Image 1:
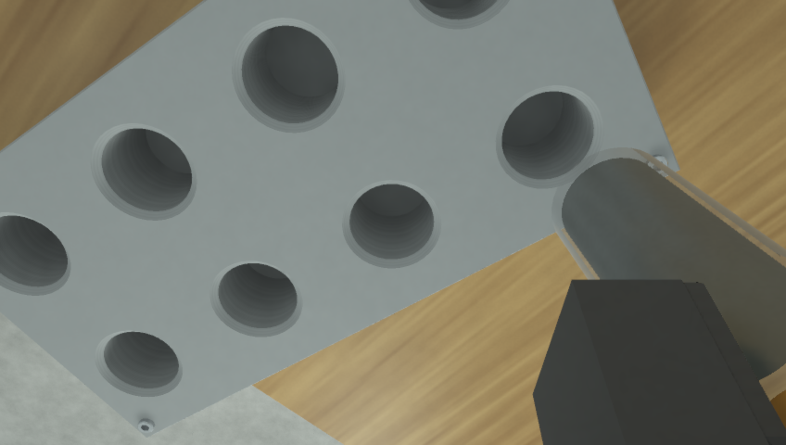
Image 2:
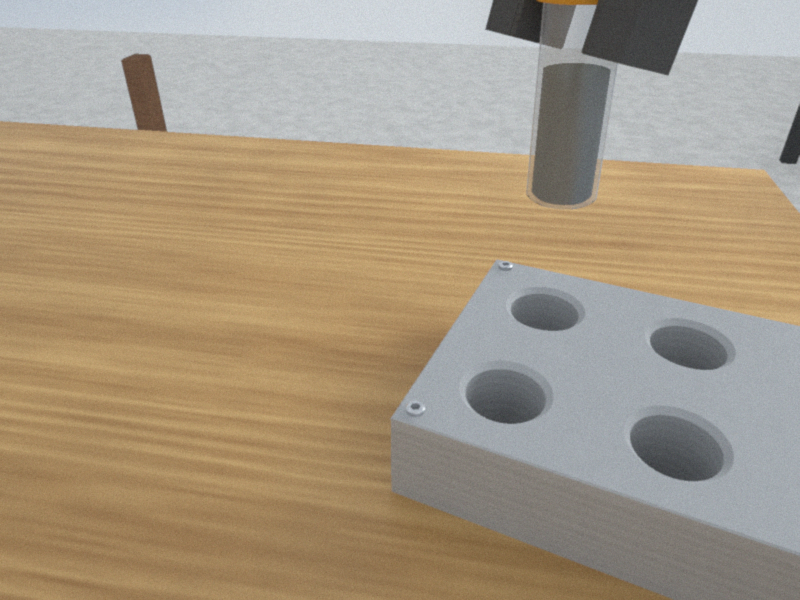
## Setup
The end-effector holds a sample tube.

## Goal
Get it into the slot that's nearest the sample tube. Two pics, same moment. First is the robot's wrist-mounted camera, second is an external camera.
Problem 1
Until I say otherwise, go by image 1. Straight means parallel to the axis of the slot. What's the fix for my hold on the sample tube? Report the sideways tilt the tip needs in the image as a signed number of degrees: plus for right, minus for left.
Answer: 2°
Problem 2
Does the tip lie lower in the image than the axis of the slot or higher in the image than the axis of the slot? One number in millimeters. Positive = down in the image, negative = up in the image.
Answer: -2.3
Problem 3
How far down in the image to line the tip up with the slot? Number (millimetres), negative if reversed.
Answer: 2.3
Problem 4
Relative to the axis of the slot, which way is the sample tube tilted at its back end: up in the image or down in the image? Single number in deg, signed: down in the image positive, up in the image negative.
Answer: -1
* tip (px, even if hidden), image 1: (608, 202)
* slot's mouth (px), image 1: (549, 139)
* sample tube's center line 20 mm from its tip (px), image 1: (659, 254)
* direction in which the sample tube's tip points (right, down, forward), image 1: [-0.03, -0.44, 0.90]
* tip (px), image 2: (560, 196)
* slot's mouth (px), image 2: (545, 307)
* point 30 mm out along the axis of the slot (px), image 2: (556, 235)
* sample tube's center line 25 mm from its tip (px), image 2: (570, 120)
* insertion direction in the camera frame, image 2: [0.00, 0.83, 0.56]
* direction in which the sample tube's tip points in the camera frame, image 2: [0.03, 0.84, 0.54]
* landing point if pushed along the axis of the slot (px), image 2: (542, 310)
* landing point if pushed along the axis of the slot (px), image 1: (547, 131)
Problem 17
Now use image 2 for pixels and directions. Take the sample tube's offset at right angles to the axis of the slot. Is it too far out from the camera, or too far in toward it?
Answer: Too far in toward the camera, 2.3 mm.
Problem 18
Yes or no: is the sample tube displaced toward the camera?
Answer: Yes
